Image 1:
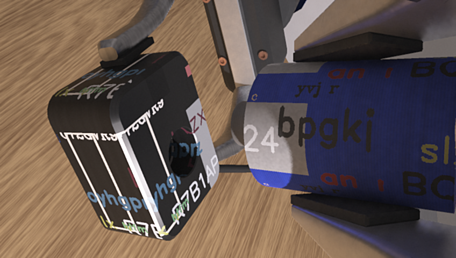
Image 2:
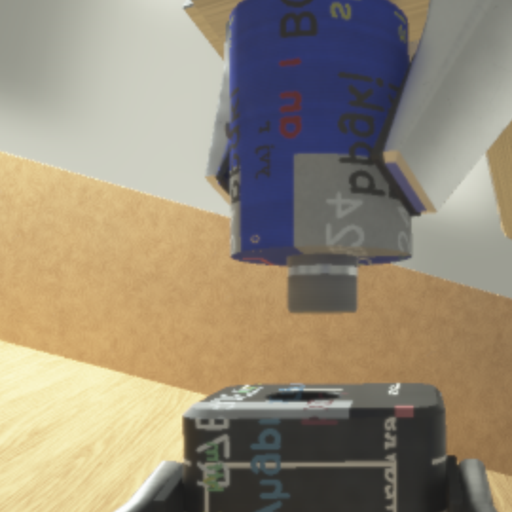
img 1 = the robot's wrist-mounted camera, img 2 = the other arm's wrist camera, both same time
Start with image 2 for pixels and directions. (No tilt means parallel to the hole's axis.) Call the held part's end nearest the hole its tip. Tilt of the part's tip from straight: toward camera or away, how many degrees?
Toward, 4.2°
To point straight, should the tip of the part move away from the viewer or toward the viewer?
away
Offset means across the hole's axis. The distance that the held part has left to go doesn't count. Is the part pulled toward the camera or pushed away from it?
pulled
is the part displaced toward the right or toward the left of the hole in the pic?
toward the right
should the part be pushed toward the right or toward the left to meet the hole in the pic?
toward the left
